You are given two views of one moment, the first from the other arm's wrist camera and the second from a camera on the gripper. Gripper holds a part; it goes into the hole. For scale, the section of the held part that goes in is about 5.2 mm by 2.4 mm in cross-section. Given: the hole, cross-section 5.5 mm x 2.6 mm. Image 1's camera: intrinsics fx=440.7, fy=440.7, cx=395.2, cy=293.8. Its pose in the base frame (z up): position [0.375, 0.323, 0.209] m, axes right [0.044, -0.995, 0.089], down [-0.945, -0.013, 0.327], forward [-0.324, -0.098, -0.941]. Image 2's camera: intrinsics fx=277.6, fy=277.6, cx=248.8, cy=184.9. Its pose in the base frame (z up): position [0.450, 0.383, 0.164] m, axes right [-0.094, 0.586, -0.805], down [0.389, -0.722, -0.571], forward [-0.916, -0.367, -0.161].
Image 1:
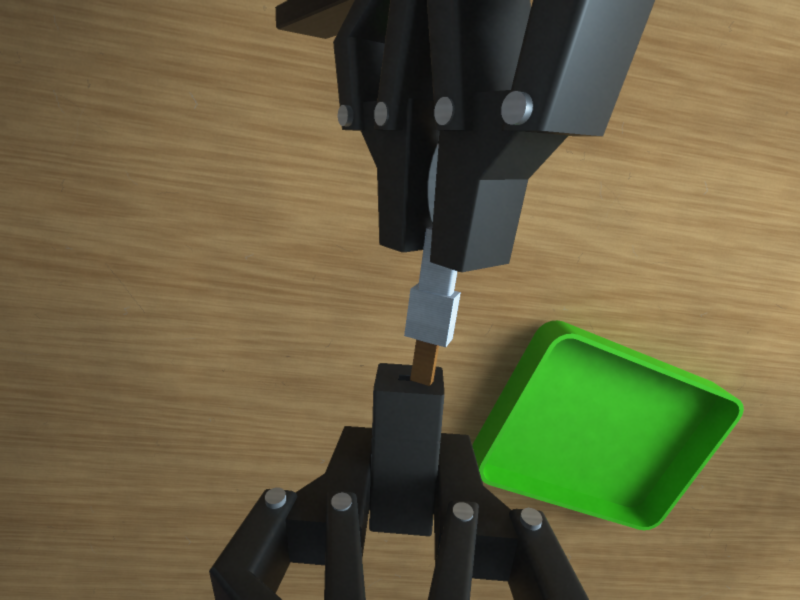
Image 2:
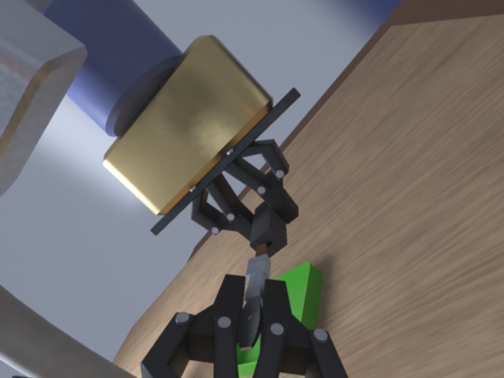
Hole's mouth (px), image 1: (409, 378)
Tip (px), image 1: (421, 381)
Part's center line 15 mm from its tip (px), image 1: (430, 325)
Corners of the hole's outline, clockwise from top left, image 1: (399, 374), (420, 376), (420, 381), (398, 379)
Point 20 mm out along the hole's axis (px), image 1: (414, 303)
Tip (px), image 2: (262, 246)
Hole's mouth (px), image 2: (268, 244)
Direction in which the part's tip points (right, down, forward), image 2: [0.14, -0.44, 0.89]
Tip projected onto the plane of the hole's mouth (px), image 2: (262, 245)
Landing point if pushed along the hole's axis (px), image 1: (421, 382)

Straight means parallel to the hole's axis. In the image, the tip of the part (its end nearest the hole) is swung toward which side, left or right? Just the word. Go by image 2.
right

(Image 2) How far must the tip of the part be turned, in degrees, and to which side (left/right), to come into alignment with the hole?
2.9 degrees, left

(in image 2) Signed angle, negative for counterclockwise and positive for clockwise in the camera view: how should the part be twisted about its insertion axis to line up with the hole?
-18.9°

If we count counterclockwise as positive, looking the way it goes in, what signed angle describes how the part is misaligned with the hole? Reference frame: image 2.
-18.9°

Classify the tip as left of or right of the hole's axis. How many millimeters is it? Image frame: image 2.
3.4 mm left

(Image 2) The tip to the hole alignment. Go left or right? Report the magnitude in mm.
3.4 mm right

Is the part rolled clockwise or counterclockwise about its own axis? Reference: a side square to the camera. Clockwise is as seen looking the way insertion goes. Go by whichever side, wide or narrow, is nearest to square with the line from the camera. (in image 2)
Counterclockwise

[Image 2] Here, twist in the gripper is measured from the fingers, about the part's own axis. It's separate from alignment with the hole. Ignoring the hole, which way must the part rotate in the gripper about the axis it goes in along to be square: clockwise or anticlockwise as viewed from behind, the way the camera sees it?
clockwise

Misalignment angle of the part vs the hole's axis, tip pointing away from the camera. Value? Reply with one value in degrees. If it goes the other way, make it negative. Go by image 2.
-3.1

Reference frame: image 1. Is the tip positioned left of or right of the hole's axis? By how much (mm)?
3.0 mm right

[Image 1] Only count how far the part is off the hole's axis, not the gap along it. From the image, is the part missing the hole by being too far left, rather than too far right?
No
